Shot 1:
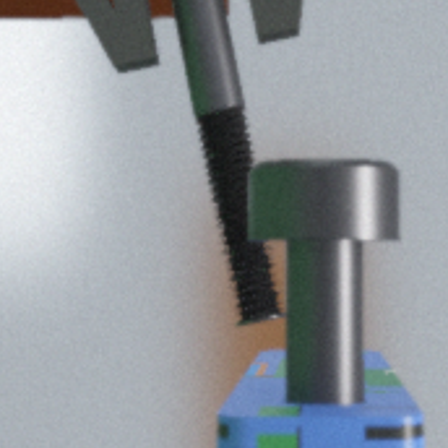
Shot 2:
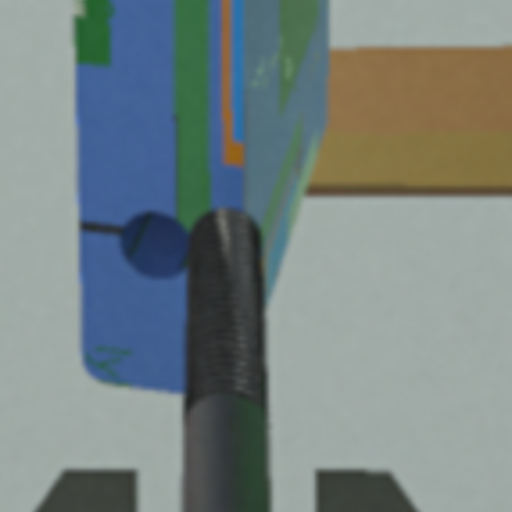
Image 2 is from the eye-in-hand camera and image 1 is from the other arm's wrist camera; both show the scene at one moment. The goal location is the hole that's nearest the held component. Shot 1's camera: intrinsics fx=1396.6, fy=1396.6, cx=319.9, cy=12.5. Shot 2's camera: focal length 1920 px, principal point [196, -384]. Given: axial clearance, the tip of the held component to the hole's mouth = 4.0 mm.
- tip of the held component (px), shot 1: [261, 321]
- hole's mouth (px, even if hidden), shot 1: [323, 357]
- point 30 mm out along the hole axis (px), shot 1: [323, 85]
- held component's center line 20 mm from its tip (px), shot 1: [225, 139]
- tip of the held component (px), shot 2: [225, 238]
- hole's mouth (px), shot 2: [156, 245]
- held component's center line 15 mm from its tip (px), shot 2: [225, 357]
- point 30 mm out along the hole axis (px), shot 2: [50, 486]
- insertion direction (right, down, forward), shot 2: [0.22, -0.23, 0.95]
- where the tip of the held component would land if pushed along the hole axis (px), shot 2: [235, 212]
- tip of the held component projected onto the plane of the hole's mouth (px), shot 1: [261, 360]

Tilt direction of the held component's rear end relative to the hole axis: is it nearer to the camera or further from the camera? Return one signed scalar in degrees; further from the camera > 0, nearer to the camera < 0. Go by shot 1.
1

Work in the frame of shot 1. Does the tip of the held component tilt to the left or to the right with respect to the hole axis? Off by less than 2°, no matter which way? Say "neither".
right

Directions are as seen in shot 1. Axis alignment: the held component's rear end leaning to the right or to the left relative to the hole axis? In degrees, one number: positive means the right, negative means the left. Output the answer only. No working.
-12

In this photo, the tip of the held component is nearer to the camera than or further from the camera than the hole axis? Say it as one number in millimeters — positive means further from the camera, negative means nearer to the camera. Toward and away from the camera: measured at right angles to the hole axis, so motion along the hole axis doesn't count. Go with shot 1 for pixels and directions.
-3.8

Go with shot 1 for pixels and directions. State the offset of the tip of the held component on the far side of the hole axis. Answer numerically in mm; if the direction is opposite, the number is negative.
-3.8
